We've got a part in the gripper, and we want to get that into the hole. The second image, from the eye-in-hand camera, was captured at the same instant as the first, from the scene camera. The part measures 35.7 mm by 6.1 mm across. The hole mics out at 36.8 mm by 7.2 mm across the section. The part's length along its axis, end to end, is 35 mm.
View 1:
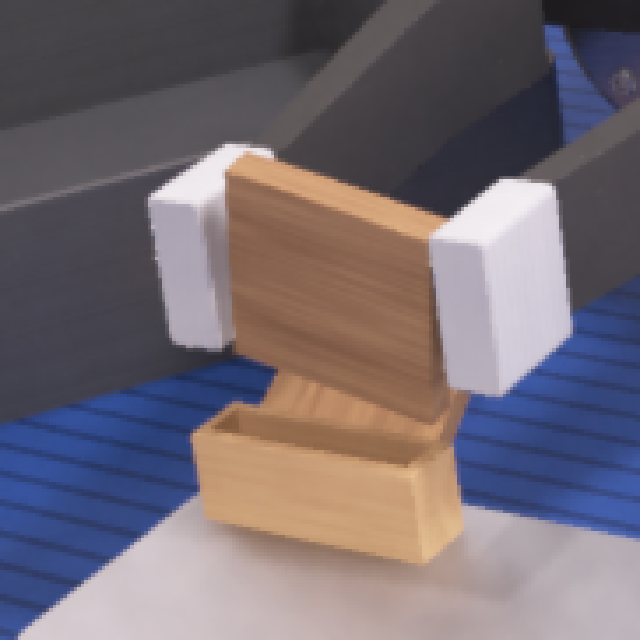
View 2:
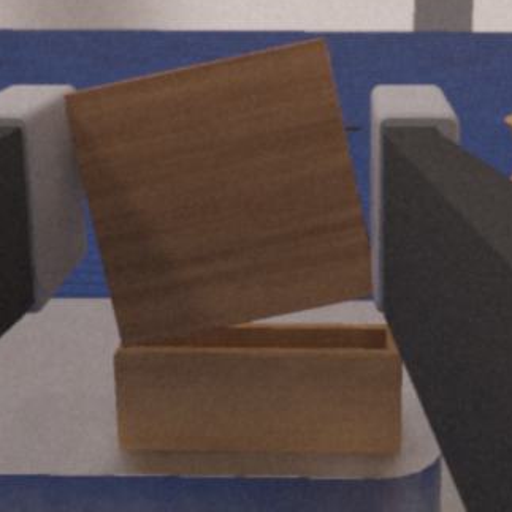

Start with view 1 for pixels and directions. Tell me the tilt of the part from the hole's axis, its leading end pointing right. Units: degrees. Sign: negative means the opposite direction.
-5
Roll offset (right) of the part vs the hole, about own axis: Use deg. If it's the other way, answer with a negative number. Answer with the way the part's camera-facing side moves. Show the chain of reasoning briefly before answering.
Across its leading end, its midline runs from (245, 342) to (442, 416)
Matched to the hole, that would run from (246, 341) to (441, 417)
So it's rolled about 1° right
=> 1
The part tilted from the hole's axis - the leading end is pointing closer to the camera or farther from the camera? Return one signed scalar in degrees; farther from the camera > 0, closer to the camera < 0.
14
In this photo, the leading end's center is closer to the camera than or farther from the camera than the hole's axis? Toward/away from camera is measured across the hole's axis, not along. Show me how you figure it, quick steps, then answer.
View 1: leading end at (342, 379), hole at (319, 437)
View 2: leading end at (253, 316), hole at (261, 337)
Let g be the gap along the axis, d the offset away from view 1's camera, and s the offset to the right in view 1
s ≈ 4.8 mm
In view 1 it looks 8.3 mm out along the axis: 0.89 g + 0.45 d = 8.3
In view 2 it looks 2.9 mm out along the axis: 0.91 g - 0.35 d - 0.21 s = 2.9
Solving: g = 6.5 mm, d = 5.7 mm
=> farther
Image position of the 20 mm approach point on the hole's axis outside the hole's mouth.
(301, 319)
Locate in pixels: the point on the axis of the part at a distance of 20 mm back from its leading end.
(338, 276)
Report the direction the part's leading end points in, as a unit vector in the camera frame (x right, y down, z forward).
[0.01, 0.81, 0.58]
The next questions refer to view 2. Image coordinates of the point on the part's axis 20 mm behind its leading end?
(220, 176)
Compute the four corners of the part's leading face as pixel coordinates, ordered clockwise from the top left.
(133, 336), (378, 284), (379, 295), (122, 349)
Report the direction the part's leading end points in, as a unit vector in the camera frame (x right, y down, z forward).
[0.21, 0.97, 0.07]
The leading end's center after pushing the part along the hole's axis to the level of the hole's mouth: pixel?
(254, 359)
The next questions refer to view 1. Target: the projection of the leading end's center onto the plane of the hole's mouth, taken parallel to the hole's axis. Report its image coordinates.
(347, 416)
